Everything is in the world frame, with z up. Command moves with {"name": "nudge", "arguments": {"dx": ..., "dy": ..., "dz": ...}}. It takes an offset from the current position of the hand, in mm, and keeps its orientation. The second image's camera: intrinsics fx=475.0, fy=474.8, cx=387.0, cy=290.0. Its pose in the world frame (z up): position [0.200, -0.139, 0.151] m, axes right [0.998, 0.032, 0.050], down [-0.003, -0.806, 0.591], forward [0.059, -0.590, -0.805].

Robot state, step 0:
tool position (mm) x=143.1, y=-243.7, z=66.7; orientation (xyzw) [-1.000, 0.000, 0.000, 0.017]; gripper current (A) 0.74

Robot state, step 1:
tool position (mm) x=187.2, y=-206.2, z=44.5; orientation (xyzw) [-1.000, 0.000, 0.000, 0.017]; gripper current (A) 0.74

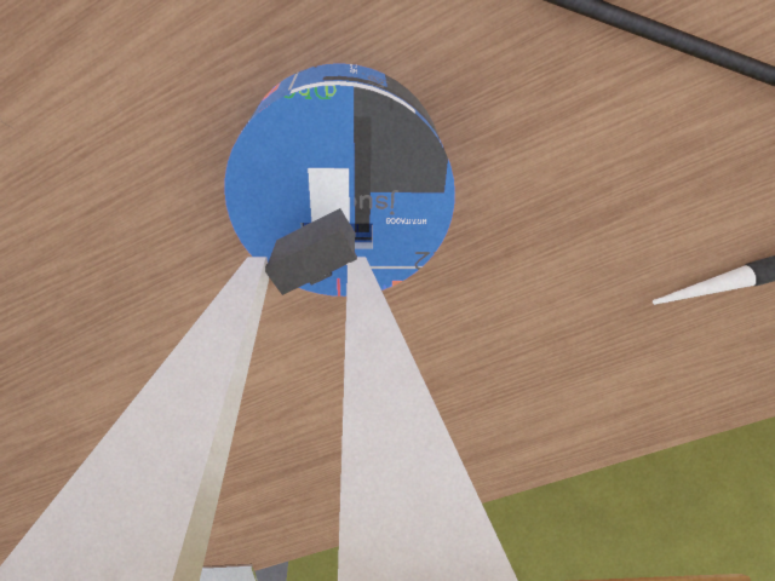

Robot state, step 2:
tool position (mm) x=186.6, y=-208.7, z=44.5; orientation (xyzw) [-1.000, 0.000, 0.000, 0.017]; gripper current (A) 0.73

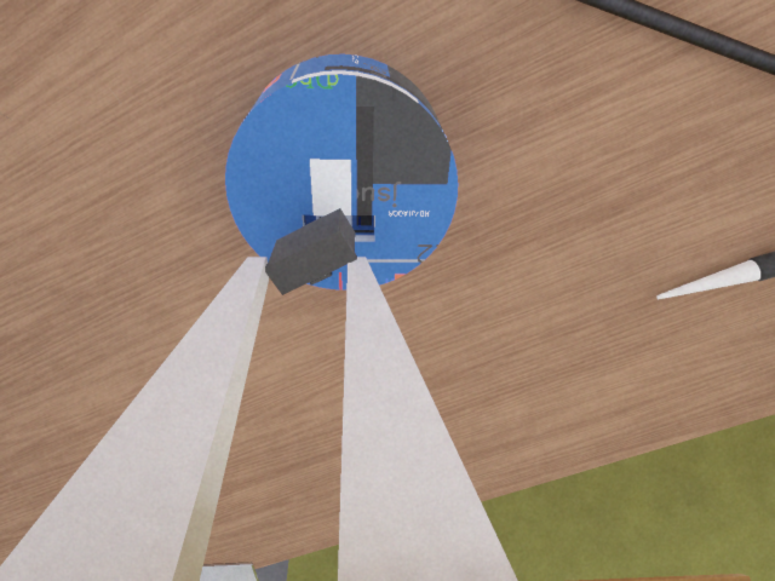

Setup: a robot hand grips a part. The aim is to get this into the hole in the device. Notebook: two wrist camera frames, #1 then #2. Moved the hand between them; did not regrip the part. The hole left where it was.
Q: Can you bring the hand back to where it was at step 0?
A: {"name": "nudge", "arguments": {"dx": -43.5, "dy": -35.0, "dz": 22.2}}

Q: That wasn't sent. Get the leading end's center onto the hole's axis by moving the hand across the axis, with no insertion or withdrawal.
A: {"name": "nudge", "arguments": {"dx": 6.5, "dy": -0.5, "dz": 0.0}}
